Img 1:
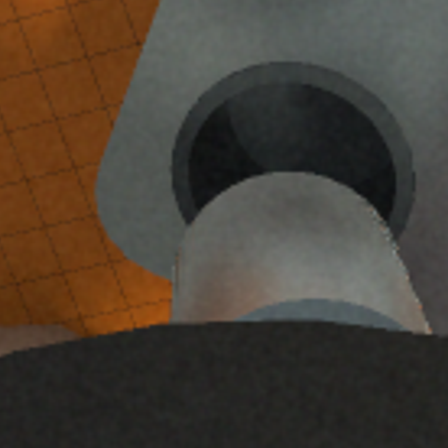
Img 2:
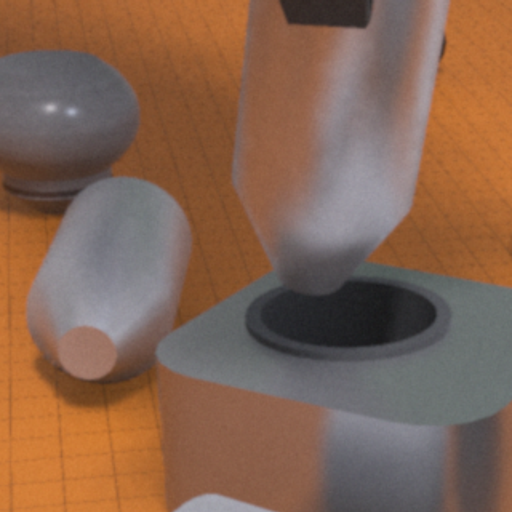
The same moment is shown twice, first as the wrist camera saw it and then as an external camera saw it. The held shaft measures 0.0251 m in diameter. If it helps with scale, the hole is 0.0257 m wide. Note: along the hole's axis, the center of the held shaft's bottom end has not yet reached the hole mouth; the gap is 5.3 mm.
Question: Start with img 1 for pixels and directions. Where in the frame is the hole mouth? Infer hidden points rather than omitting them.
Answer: (291, 180)
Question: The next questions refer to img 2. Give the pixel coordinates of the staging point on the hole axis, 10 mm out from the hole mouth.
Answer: (348, 247)
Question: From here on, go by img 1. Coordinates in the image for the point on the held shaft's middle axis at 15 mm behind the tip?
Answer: (287, 282)
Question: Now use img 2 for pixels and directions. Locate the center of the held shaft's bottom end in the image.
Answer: (310, 276)
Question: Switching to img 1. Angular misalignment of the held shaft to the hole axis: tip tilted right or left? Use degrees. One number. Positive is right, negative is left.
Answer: -8
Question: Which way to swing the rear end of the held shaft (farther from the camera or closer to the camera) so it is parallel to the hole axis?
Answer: farther
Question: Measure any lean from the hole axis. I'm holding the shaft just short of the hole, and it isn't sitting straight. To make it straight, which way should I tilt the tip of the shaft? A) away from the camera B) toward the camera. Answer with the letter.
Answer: B
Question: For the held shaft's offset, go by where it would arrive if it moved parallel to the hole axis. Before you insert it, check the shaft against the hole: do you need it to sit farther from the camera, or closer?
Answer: Closer
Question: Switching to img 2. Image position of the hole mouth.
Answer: (348, 312)
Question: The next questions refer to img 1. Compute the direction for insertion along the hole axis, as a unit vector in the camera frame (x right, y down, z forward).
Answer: [0.15, -0.32, 0.94]
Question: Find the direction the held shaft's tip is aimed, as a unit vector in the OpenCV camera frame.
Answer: [-0.05, -0.15, 0.99]
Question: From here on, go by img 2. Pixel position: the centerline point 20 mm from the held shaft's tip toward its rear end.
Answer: (327, 154)
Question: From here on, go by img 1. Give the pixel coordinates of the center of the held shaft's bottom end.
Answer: (281, 241)
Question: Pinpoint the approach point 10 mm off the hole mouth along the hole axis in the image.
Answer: (277, 216)
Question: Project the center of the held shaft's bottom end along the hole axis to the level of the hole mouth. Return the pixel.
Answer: (288, 221)
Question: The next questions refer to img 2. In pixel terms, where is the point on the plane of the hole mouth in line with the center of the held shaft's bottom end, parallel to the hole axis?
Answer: (310, 310)
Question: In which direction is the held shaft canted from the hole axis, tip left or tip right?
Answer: left
